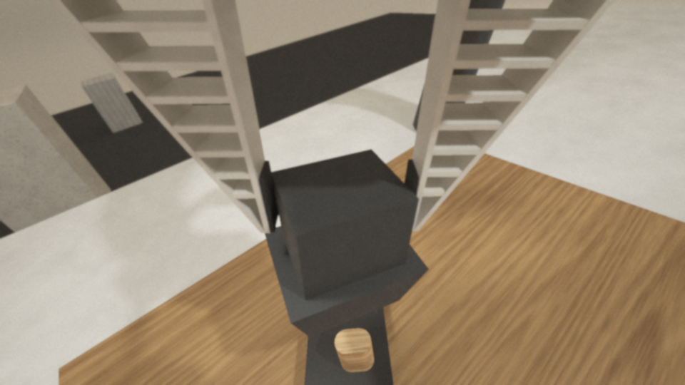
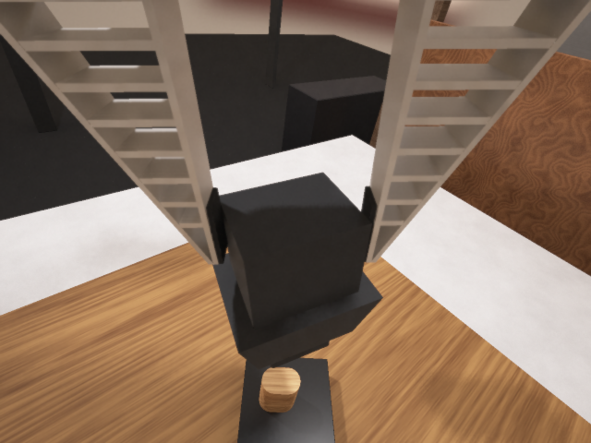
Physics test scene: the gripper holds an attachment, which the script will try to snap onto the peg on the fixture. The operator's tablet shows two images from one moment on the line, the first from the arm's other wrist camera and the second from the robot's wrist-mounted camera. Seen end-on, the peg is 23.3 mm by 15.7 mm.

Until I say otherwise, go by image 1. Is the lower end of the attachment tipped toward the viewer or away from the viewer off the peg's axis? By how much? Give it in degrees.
away, 2°

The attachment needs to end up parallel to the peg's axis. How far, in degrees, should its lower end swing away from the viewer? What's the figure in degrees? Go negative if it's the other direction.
-2

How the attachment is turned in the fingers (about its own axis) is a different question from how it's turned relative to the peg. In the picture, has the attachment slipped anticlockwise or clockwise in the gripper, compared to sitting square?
anticlockwise

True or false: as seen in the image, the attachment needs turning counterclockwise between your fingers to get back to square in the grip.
False

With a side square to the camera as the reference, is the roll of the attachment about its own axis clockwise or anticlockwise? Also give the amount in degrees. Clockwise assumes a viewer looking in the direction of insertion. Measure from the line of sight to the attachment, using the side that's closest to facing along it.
anticlockwise, 22°

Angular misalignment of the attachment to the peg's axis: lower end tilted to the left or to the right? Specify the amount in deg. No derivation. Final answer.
left, 7°

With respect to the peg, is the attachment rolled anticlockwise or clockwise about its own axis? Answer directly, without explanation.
anticlockwise

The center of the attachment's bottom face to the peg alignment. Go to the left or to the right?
right

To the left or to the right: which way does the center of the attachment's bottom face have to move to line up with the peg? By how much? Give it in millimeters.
right, 1.2 mm

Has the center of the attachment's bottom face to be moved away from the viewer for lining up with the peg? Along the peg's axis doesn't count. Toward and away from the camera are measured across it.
yes
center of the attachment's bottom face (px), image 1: (341, 305)
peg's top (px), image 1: (352, 340)
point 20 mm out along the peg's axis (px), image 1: (348, 325)
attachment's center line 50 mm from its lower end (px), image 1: (340, 243)
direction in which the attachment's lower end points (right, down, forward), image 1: [0.00, 0.77, 0.64]
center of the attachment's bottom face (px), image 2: (292, 336)
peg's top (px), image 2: (281, 380)
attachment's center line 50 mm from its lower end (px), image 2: (291, 270)
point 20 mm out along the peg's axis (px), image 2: (284, 365)
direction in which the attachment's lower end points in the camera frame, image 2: [0.00, 0.77, 0.64]
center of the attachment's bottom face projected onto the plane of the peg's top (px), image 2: (282, 376)
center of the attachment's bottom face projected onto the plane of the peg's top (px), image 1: (351, 344)
